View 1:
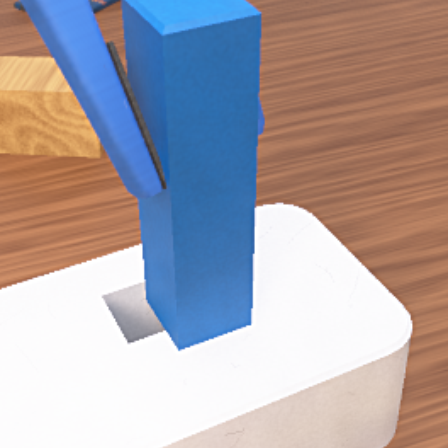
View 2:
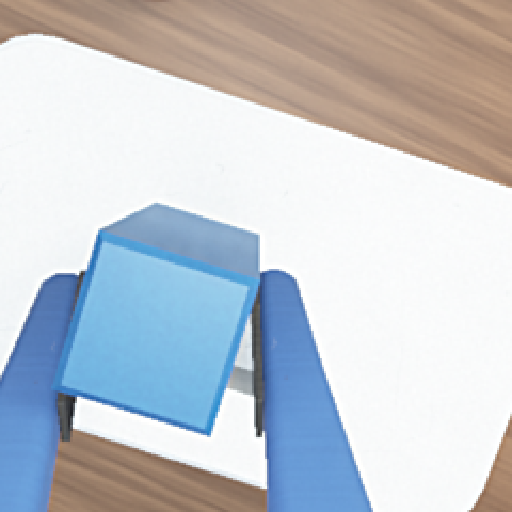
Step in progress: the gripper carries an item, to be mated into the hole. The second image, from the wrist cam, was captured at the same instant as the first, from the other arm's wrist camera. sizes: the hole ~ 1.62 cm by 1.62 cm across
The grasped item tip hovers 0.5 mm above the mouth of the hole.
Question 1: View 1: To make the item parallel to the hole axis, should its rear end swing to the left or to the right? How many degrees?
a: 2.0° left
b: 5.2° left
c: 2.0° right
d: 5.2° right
a
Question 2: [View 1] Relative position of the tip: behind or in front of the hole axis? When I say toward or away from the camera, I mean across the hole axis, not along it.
in front
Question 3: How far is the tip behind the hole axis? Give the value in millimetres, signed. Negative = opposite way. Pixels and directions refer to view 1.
-4.8
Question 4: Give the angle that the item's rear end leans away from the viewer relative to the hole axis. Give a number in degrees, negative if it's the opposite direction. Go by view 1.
-0.6
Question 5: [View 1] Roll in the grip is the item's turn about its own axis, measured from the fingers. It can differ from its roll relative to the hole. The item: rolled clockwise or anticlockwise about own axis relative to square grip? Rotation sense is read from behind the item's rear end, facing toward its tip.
clockwise
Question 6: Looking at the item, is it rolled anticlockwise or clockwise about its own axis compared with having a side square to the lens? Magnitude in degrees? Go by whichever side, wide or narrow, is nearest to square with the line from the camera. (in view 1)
24.5° anticlockwise
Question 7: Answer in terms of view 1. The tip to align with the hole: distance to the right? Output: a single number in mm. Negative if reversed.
-9.5
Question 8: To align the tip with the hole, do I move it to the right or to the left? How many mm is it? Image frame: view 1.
9.5 mm left
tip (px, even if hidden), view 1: (198, 315)
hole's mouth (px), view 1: (150, 306)
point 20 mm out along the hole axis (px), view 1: (141, 229)
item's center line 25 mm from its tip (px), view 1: (195, 216)
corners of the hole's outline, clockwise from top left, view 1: (101, 295), (171, 271), (202, 317), (128, 344)
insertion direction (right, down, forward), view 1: [0.04, 0.76, 0.64]
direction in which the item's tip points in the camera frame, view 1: [0.01, 0.76, 0.65]
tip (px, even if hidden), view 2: (192, 269)
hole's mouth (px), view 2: (223, 332)
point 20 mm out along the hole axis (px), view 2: (222, 359)
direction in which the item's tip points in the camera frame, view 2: [0.02, -0.14, 0.99]
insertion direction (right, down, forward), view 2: [0.00, -0.17, 0.99]
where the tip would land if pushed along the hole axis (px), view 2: (192, 268)
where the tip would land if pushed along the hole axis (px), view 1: (198, 317)
